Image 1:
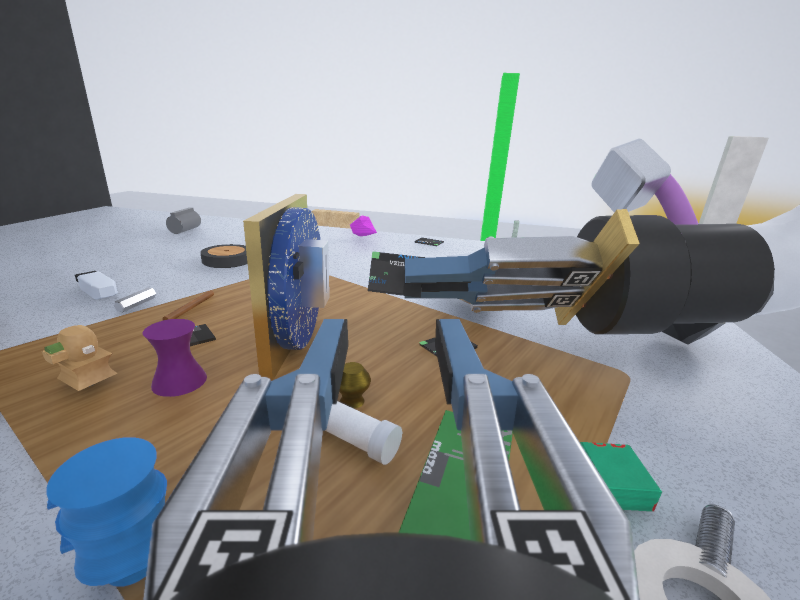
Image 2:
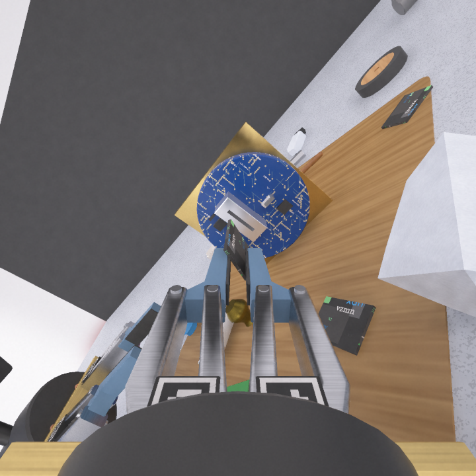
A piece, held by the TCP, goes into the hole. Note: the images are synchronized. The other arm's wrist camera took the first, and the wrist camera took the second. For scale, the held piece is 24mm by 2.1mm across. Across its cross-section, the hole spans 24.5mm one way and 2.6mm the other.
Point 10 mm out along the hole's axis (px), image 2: [241, 226]
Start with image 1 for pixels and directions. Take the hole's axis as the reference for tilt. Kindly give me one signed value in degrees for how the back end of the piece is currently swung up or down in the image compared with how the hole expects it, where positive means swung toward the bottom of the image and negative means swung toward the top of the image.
+3.4°
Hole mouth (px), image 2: [241, 220]
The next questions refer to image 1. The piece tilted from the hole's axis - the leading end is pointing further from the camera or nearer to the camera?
Further
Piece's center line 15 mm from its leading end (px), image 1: [394, 274]
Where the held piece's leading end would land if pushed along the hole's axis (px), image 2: [238, 217]
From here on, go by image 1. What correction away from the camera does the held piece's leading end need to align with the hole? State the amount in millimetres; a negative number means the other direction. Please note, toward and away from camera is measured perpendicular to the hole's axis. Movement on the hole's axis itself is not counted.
0.1
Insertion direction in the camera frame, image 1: [-1.00, -0.06, 0.04]
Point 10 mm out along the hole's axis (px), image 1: [342, 275]
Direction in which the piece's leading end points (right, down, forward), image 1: [-0.98, -0.13, 0.13]
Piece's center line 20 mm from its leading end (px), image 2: [237, 252]
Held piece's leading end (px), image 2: [238, 233]
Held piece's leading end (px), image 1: [370, 271]
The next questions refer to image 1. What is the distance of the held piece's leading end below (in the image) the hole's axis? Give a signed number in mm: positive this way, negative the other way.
-3.4
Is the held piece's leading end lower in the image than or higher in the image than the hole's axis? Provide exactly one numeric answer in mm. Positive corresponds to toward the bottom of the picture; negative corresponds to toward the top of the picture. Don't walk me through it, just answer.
-3.4
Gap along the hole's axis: 26.4 mm
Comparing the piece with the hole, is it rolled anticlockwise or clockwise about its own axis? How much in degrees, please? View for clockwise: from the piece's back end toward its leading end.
Clockwise, 21.7 deg
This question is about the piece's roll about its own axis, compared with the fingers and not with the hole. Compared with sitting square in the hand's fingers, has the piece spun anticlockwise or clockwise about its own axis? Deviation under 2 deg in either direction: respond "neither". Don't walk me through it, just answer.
Anticlockwise
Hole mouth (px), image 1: [326, 274]
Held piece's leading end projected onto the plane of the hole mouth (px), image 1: [326, 268]
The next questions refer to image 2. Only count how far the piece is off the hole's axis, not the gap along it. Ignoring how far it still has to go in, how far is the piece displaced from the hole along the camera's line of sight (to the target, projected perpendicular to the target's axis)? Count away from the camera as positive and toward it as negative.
-2.9 mm
